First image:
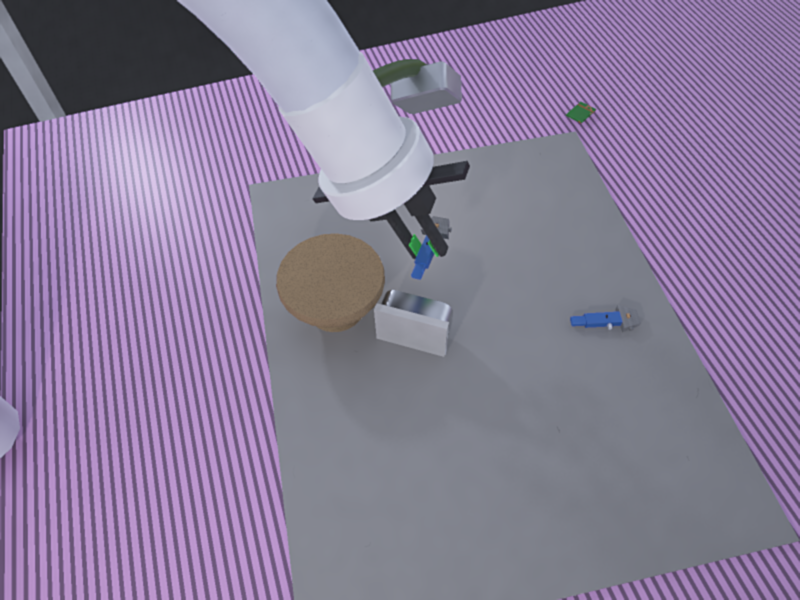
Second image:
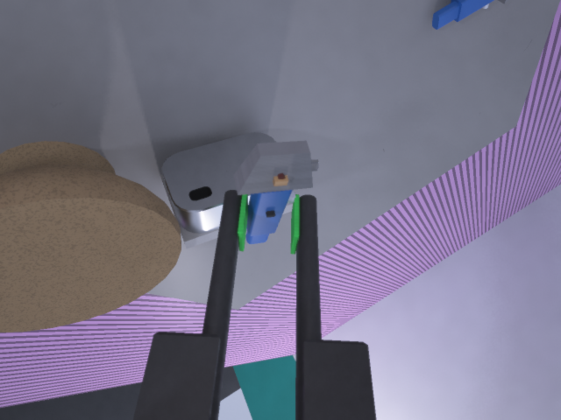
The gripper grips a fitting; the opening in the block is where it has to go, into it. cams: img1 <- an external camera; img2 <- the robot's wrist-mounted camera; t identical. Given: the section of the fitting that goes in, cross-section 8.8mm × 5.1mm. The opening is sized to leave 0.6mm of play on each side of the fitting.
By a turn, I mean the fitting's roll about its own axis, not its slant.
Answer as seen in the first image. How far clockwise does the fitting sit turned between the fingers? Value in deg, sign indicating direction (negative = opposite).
15.6
